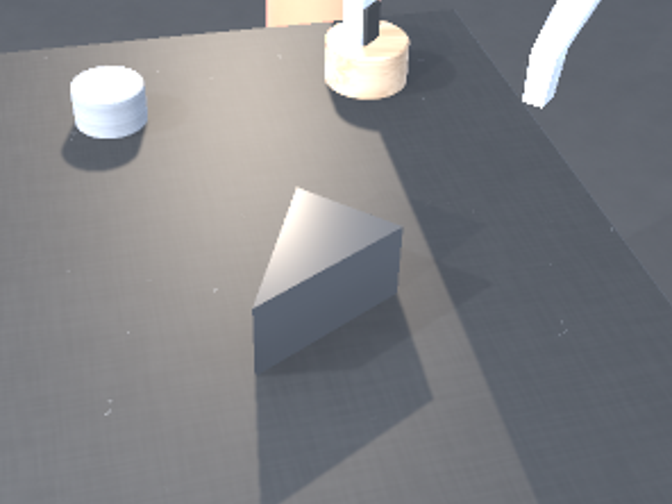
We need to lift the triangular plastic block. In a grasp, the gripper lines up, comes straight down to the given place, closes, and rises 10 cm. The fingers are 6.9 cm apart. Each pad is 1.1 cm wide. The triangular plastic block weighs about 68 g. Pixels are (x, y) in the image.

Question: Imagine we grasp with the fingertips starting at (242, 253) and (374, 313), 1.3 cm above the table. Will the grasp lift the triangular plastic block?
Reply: Yes
